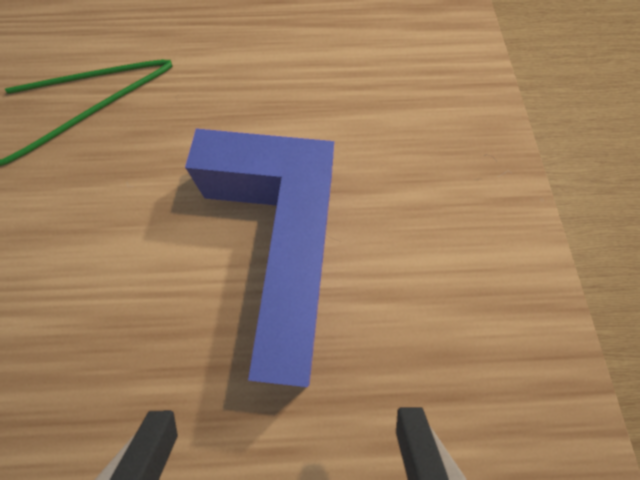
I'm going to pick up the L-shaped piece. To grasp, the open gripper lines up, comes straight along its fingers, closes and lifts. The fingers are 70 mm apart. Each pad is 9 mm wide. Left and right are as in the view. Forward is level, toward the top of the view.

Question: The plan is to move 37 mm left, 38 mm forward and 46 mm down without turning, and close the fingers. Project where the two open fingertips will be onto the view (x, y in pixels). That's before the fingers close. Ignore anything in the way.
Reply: (146, 322) and (293, 320)

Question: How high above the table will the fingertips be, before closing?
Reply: 17 mm

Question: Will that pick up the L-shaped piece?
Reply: No.
